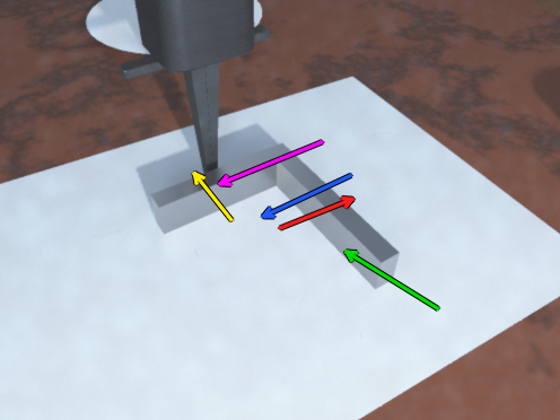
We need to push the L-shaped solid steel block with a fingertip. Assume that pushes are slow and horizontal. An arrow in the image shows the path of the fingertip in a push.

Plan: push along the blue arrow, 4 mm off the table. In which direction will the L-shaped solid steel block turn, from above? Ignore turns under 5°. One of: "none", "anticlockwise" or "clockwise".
none
